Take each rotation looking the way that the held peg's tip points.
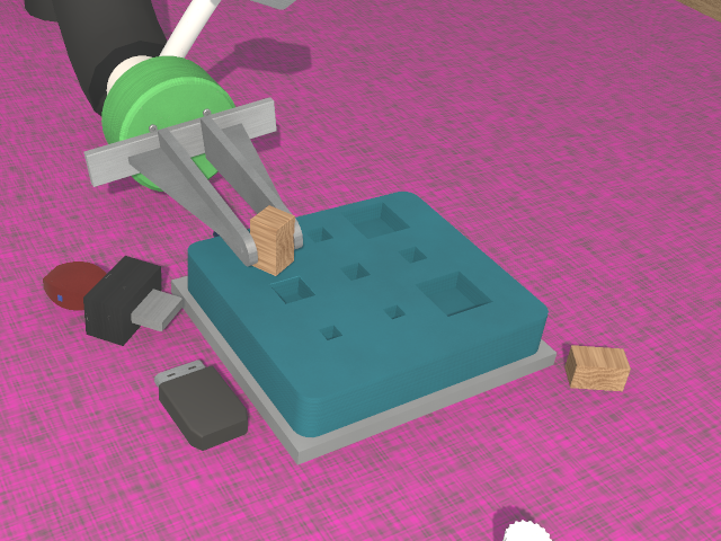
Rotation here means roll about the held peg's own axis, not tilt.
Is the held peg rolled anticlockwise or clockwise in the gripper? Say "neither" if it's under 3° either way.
anticlockwise
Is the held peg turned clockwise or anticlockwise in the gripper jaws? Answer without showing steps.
anticlockwise
